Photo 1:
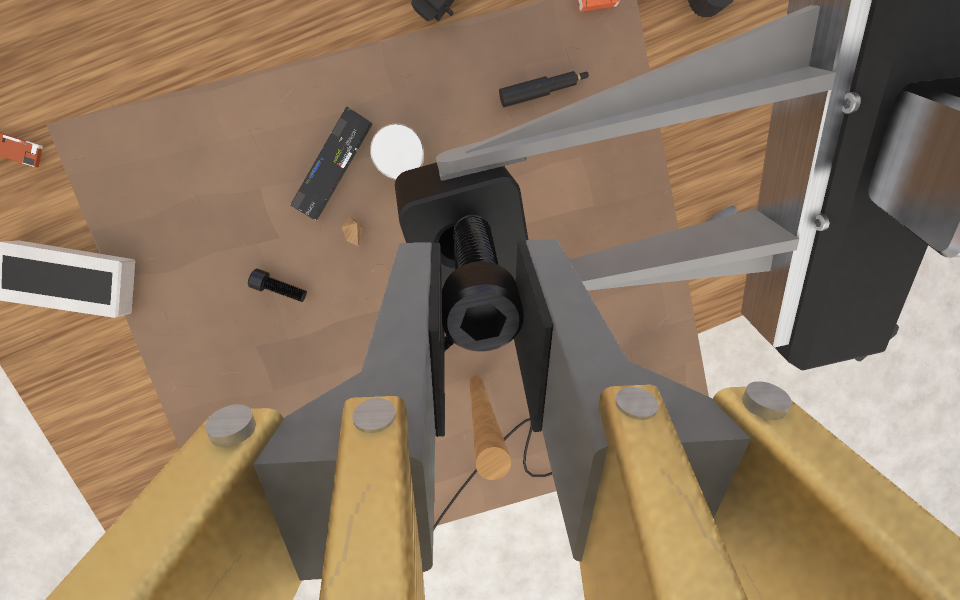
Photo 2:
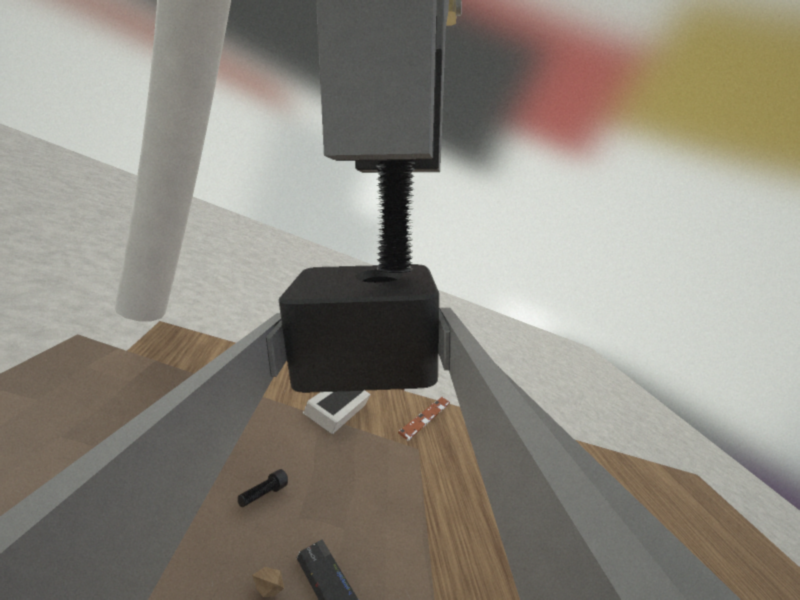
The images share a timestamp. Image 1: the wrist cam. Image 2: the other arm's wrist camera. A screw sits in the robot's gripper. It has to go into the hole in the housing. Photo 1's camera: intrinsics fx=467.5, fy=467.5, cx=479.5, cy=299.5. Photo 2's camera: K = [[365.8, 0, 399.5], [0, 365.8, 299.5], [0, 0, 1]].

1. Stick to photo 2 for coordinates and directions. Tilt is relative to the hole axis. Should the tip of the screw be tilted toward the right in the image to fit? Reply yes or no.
yes
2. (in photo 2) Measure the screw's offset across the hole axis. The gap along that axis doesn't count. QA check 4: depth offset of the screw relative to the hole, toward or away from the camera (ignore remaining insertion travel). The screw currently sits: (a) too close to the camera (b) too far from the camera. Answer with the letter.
a
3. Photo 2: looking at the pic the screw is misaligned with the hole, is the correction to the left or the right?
to the left
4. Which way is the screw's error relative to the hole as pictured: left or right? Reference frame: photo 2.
Right
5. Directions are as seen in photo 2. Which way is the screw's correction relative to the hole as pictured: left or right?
Left
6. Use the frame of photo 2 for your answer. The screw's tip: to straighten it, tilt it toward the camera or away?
Away, by 7°.
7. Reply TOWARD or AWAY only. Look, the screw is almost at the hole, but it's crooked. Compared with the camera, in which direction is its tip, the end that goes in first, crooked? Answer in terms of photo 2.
TOWARD
